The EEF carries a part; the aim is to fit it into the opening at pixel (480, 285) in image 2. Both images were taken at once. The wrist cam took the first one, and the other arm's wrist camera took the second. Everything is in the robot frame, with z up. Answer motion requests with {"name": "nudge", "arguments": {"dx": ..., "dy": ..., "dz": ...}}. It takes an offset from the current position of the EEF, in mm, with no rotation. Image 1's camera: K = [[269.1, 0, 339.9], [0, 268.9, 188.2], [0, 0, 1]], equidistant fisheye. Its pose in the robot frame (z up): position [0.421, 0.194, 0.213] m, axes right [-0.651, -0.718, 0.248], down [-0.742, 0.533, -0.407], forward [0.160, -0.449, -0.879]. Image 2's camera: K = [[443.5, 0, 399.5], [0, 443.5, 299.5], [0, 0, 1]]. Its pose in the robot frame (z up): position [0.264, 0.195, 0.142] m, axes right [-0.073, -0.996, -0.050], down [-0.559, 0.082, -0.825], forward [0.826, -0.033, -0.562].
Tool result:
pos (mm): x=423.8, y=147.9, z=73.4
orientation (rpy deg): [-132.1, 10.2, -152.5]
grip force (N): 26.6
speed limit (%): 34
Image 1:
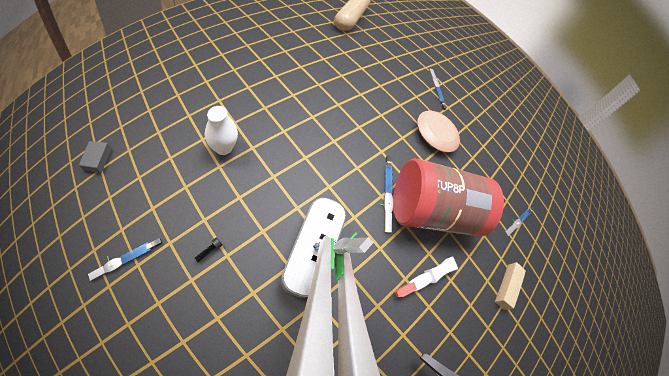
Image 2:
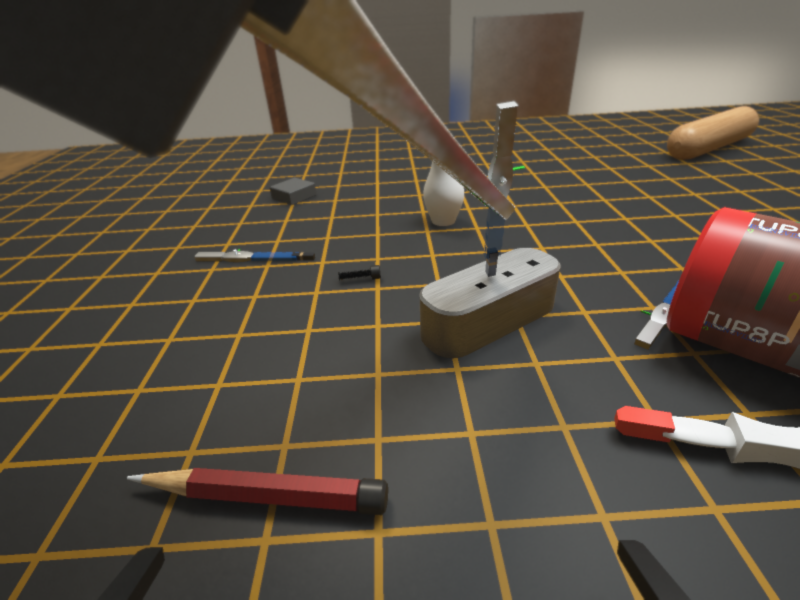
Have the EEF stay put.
{"name": "nudge", "arguments": {"dx": 0.0, "dy": 0.0, "dz": 0.0}}

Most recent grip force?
26.6 N

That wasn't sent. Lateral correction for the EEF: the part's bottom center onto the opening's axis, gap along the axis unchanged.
{"name": "nudge", "arguments": {"dx": -5.6, "dy": 5.5, "dz": 0.0}}
